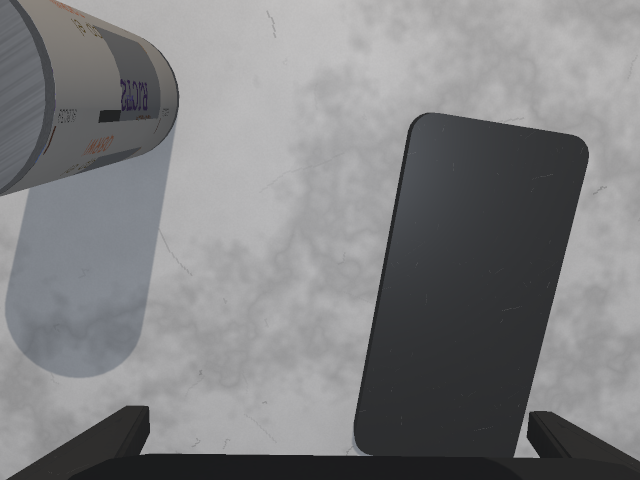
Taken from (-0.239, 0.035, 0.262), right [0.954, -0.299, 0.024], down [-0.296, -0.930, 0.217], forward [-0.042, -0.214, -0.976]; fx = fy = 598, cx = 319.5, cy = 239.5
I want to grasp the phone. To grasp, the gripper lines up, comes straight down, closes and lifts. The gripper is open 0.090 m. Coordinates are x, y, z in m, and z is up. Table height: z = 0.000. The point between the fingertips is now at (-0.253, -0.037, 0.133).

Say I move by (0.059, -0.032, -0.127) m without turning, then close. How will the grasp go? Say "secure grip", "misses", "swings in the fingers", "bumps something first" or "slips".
secure grip

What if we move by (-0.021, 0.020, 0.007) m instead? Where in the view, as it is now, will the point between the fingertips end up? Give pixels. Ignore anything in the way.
(226, 388)

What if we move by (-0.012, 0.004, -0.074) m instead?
(293, 316)

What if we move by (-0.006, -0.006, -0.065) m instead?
(317, 346)

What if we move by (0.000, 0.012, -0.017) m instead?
(323, 349)

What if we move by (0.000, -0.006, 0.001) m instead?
(347, 444)

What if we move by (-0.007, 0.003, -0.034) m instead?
(308, 360)

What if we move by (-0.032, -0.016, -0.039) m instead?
(250, 432)
